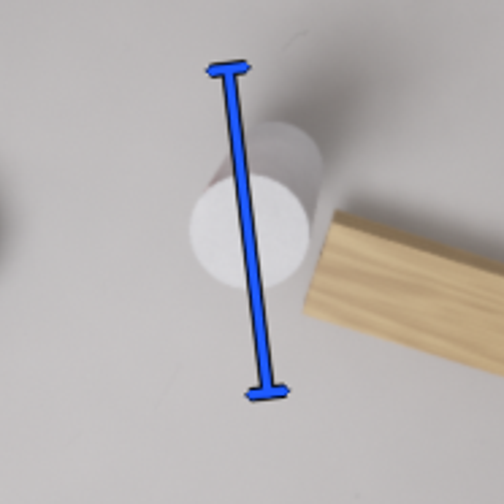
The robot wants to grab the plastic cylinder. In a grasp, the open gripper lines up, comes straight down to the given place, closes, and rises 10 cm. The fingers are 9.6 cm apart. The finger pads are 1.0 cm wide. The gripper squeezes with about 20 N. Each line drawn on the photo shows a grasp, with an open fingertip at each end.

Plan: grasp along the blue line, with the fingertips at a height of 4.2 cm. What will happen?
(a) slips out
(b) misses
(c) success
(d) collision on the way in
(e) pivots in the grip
c
